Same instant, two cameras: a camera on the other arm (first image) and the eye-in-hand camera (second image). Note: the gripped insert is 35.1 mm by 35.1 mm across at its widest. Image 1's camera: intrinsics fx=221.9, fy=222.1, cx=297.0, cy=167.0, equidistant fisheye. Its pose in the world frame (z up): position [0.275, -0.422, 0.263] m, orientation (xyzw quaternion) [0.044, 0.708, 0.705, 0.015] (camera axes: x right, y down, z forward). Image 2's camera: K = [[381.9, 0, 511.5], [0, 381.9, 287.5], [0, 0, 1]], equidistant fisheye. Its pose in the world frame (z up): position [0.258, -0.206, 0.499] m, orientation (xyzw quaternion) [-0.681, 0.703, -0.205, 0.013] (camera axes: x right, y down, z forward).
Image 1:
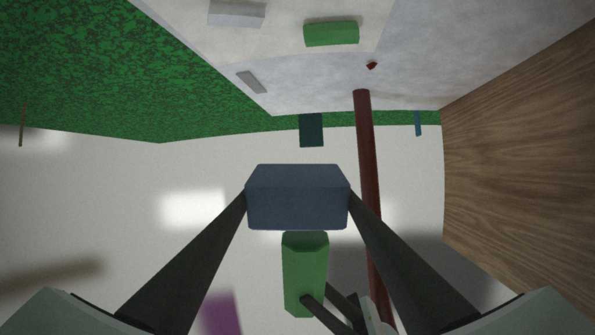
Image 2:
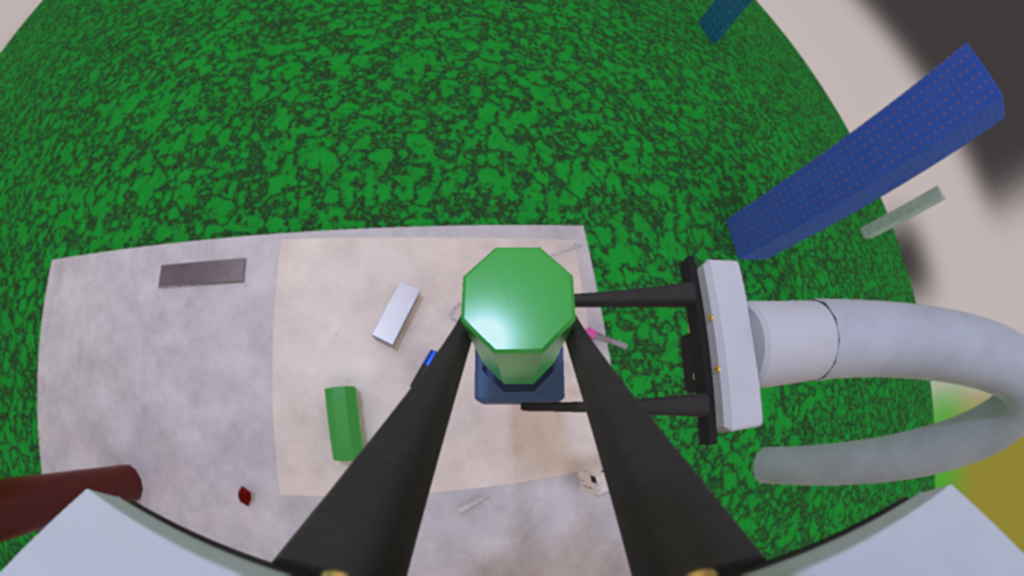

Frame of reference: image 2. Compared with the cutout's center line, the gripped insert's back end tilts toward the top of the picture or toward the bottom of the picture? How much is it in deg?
0 degrees
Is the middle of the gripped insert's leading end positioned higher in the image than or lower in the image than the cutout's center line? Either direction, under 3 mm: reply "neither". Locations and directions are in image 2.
neither
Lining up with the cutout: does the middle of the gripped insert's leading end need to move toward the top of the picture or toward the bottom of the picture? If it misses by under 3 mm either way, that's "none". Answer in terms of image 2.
none
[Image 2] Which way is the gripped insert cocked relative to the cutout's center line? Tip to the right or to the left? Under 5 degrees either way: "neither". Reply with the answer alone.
neither
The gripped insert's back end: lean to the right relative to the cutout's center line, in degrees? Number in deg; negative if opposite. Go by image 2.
0
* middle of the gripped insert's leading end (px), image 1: (305, 236)
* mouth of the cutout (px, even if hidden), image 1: (304, 213)
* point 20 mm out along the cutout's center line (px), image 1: (304, 236)
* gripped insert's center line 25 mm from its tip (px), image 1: (304, 262)
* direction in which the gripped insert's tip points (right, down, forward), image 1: [0.00, -0.96, -0.27]
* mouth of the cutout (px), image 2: (518, 355)
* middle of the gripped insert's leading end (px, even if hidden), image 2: (518, 349)
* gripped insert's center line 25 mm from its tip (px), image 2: (518, 338)
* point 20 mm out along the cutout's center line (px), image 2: (518, 348)
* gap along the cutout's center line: 20 mm
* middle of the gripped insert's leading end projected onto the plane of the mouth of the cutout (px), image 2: (518, 357)
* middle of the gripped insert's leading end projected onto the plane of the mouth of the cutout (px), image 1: (305, 213)
